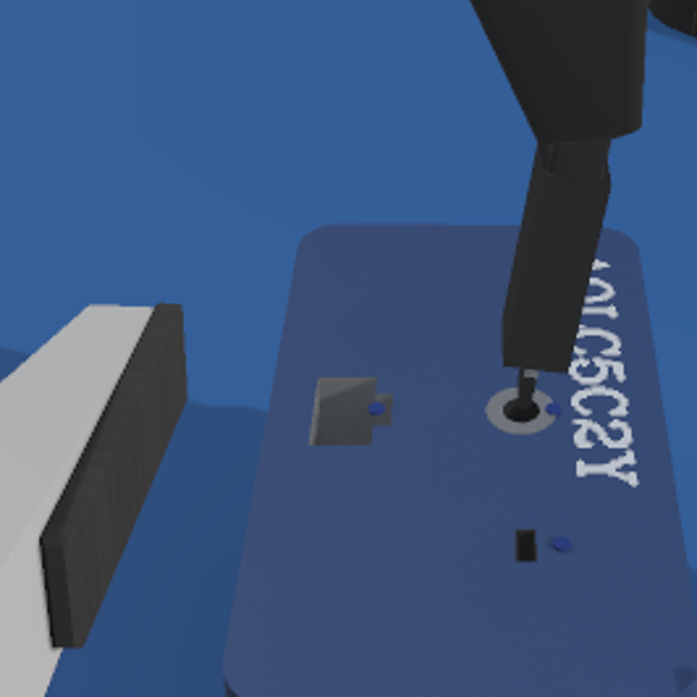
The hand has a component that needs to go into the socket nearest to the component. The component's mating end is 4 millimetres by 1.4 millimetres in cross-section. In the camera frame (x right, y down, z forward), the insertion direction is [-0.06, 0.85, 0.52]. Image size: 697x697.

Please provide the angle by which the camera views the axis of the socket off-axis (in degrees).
44°
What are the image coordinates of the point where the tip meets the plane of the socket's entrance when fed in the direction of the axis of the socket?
x=516, y=541
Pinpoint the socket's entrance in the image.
x=525, y=545
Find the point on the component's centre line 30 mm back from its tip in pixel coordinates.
x=575, y=153
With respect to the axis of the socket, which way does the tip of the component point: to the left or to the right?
Left
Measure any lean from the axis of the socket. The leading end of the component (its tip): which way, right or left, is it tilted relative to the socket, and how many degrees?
Left, 8°
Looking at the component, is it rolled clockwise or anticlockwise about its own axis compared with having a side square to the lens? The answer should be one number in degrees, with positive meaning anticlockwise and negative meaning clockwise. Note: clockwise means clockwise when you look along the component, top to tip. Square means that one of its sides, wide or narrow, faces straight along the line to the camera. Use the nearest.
9
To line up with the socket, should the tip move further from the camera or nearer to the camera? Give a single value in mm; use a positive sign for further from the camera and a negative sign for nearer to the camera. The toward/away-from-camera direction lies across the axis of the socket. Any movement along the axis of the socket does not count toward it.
-0.6
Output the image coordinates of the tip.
x=522, y=400
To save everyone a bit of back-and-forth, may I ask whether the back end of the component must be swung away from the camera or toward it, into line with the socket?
Toward
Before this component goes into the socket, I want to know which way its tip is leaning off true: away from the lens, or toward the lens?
Toward the lens
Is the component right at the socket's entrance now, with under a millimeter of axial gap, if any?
No
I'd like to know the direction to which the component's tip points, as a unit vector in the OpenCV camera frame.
[-0.20, 0.87, 0.46]
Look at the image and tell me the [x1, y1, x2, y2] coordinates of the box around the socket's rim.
[516, 530, 535, 560]
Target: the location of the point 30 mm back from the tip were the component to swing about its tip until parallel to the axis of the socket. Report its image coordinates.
x=533, y=157
